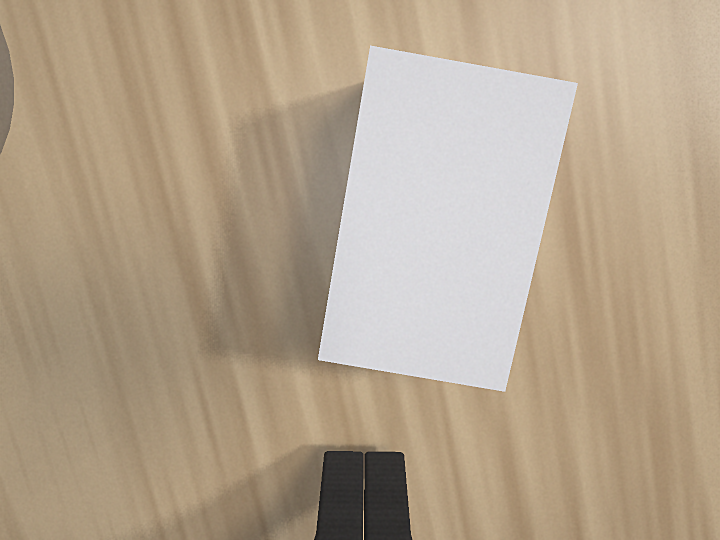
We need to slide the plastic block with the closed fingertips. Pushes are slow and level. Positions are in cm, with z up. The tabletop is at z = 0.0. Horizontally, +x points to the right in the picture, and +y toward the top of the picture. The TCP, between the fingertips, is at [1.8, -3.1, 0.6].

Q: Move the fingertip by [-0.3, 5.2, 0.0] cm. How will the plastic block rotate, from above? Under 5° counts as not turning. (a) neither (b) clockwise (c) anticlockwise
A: b
